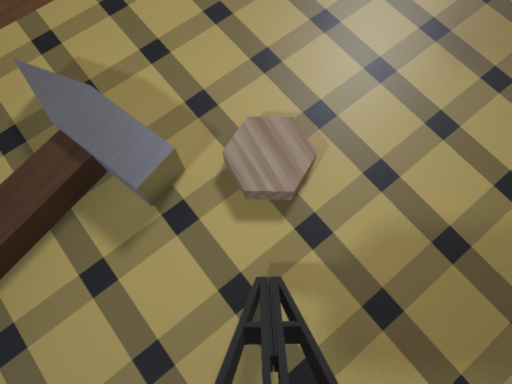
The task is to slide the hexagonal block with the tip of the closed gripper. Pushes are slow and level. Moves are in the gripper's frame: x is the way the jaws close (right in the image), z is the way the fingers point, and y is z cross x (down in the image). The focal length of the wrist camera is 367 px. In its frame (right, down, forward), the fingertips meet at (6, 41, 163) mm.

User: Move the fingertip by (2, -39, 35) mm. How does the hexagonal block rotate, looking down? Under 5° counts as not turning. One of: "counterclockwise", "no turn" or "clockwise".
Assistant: no turn

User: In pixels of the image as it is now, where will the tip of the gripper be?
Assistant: (270, 175)

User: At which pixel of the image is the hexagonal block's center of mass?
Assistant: (269, 157)
